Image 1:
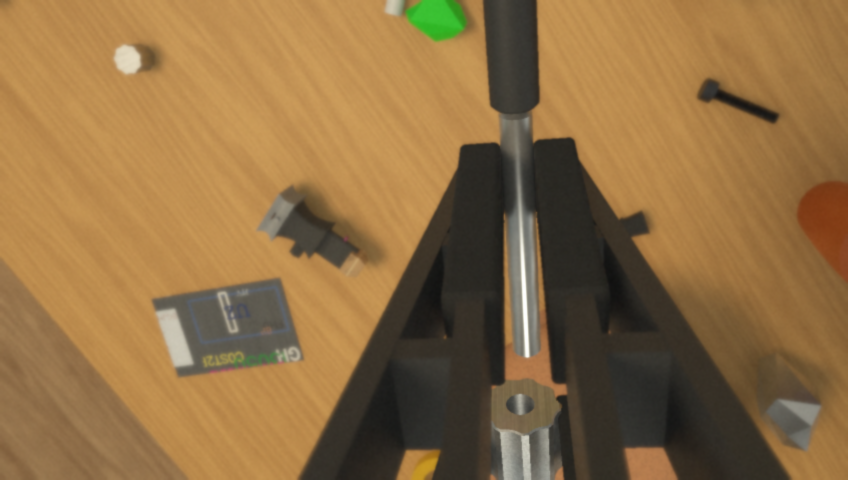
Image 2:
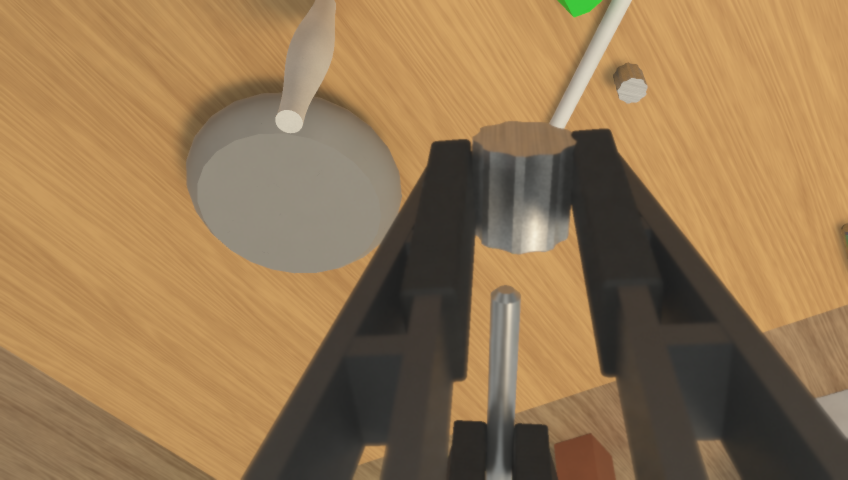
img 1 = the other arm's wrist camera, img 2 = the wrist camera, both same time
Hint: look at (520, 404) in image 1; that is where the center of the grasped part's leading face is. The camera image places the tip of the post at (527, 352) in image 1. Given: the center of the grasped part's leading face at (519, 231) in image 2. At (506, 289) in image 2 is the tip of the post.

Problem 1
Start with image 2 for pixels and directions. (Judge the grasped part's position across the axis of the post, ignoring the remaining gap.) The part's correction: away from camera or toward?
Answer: Away from the camera.
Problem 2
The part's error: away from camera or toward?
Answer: Toward the camera.
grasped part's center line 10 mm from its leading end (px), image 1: (522, 441)
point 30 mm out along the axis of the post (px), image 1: (532, 465)
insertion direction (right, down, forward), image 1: [-0.11, -0.85, -0.52]
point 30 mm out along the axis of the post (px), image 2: (512, 116)
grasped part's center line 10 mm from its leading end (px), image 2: (522, 173)
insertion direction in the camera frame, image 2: [0.02, 0.88, 0.47]
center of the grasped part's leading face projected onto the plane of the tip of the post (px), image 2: (516, 294)
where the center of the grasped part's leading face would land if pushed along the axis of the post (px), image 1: (517, 357)
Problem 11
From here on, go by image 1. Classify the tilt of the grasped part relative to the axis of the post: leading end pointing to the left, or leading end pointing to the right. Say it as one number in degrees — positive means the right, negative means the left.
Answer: 0
